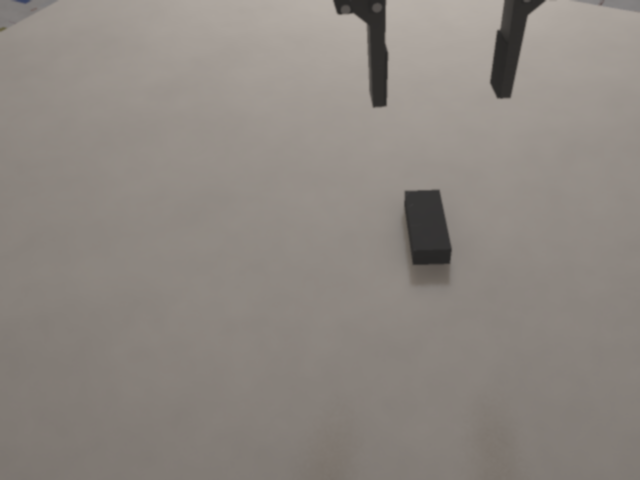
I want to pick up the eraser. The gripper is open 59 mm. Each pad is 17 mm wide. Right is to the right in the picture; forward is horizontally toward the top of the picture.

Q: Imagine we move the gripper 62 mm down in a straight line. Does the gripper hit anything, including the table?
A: No
